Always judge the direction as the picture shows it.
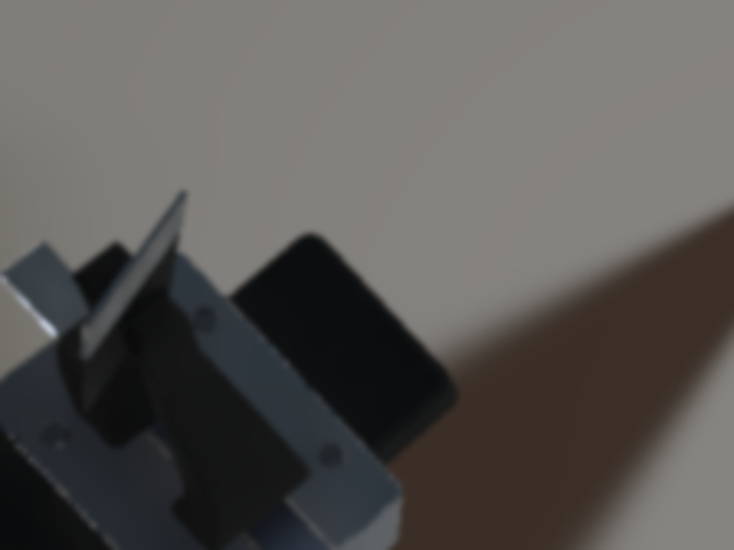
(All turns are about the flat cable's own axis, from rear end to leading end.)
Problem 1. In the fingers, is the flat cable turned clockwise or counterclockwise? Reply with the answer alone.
Counterclockwise
